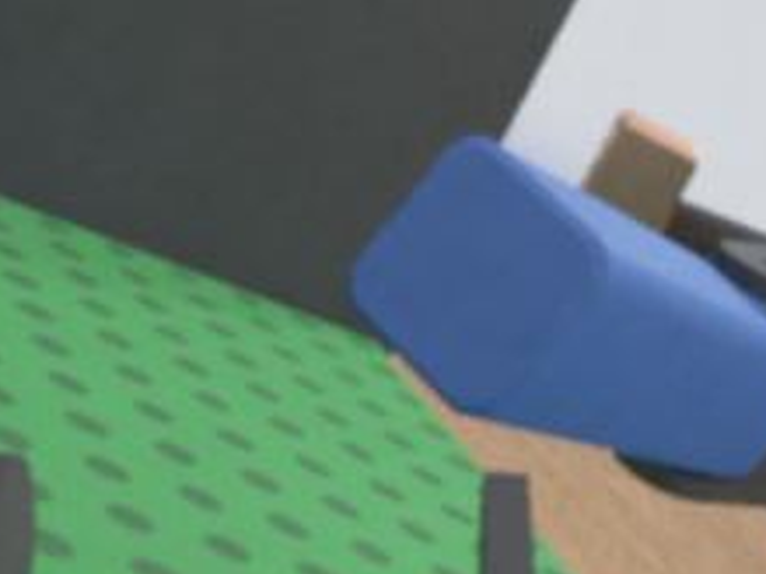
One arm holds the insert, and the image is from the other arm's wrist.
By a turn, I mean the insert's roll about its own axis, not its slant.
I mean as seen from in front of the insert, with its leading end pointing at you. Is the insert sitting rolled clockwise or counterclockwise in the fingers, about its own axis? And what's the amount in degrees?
10° clockwise
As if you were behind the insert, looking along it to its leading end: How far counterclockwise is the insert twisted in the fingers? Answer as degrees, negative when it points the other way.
10
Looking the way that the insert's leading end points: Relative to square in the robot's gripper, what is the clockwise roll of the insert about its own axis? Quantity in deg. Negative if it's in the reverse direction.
-10
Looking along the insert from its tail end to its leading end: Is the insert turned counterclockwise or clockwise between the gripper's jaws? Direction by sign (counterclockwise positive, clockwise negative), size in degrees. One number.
10
